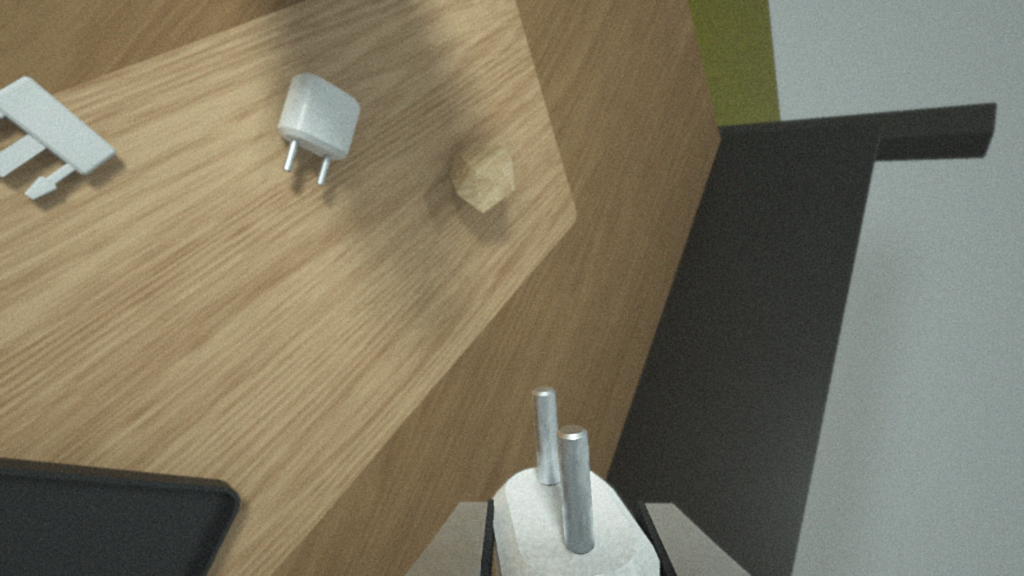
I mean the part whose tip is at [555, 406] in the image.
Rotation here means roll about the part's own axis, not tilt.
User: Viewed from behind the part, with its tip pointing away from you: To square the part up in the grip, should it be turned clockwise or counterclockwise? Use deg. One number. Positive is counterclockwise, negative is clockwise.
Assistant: 9
